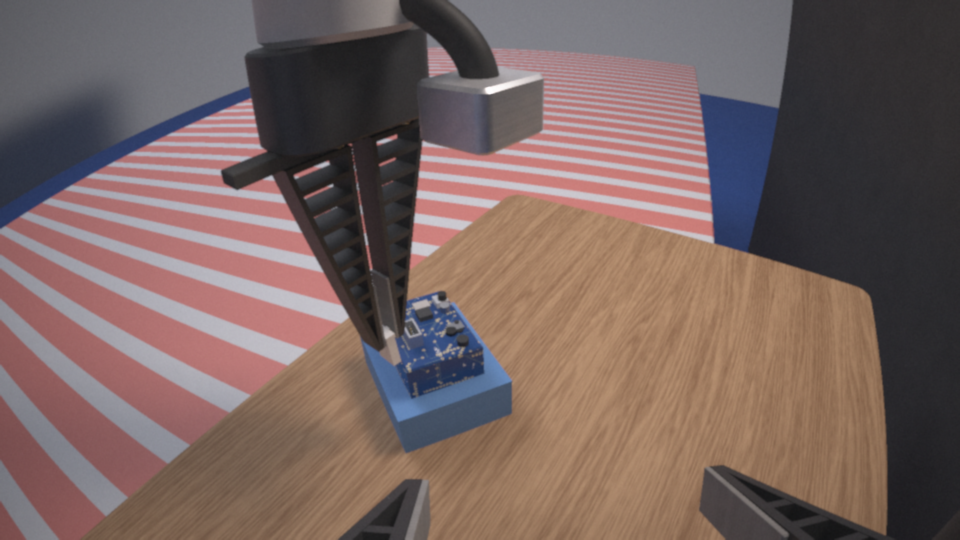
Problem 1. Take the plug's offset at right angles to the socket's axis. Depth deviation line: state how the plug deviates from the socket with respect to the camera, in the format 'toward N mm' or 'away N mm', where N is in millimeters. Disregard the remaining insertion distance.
toward 28 mm
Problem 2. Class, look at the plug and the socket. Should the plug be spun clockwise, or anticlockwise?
clockwise
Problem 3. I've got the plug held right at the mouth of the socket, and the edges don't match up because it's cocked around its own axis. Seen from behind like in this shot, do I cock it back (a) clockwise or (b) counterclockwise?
a
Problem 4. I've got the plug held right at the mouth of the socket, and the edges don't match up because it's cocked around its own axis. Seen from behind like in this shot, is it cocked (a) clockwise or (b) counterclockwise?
b
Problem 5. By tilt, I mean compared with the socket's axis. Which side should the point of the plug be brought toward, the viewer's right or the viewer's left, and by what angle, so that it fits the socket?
The viewer's left, 4°
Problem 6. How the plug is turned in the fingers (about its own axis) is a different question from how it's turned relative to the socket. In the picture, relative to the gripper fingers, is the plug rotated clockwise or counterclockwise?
It's rotated clockwise.
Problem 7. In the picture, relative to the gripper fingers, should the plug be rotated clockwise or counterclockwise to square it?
It should be rotated counterclockwise.
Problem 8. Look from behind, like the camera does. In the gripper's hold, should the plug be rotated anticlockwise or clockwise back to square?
It should be rotated anticlockwise by 7 degrees.
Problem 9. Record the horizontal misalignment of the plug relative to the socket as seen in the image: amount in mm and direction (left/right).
14 mm left
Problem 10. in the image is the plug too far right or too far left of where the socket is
too far left
